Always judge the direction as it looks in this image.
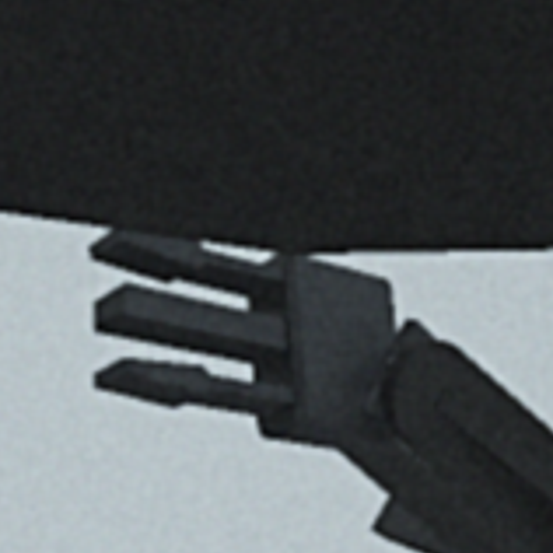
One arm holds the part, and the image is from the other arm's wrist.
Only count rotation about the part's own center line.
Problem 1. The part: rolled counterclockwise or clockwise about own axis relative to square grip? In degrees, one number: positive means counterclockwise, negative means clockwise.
27
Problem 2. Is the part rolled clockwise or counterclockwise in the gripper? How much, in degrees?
Counterclockwise, 27 deg
